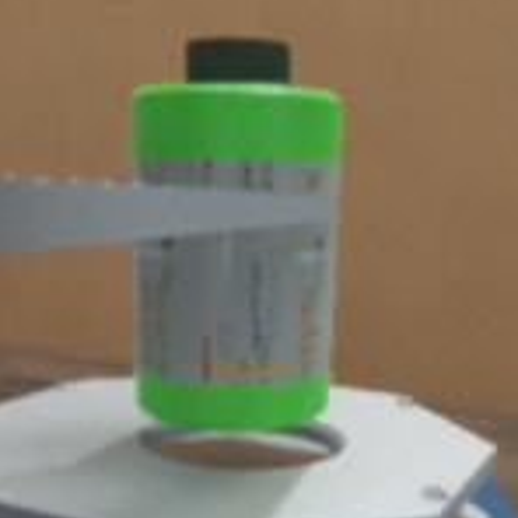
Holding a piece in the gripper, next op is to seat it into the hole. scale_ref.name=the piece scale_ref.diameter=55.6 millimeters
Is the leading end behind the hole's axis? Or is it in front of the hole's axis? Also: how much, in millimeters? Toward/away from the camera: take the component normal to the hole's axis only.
Unclear from this view: probably between 2.0 mm in front and 13.0 mm behind. A closer look or another angle would help.
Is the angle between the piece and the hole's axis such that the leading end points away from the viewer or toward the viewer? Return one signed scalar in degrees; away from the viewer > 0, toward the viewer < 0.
-1
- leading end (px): (232, 407)
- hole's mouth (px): (243, 436)
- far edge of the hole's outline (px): (243, 411)
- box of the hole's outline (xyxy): [145, 411, 340, 467]
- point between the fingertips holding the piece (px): (244, 201)
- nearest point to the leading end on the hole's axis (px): (244, 408)
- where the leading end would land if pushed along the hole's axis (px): (231, 435)
